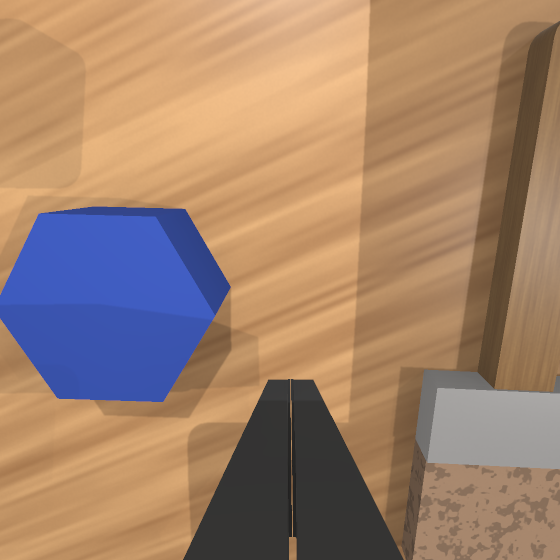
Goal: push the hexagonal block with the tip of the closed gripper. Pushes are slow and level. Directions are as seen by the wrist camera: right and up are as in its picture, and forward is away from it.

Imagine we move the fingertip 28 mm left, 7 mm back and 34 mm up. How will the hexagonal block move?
It slides, and turns counterclockwise by about 30° (seen from above).
